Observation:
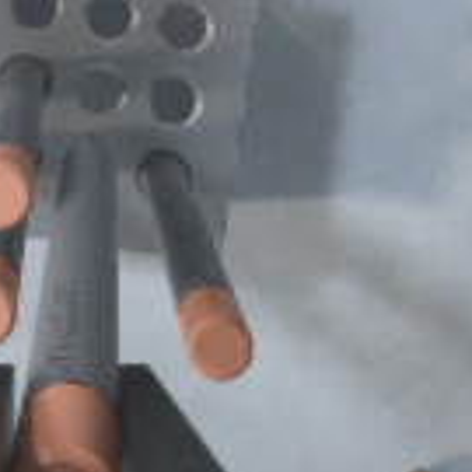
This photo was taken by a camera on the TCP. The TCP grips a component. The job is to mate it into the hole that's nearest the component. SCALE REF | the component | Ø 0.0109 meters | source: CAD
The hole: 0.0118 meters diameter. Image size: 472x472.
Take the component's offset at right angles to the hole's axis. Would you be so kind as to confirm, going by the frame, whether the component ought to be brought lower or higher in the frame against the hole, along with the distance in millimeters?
Higher, 3.2 mm
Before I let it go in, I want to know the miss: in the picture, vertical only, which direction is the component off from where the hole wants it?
Down
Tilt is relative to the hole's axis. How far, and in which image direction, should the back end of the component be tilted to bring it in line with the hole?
2° to the right
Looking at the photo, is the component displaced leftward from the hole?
Yes
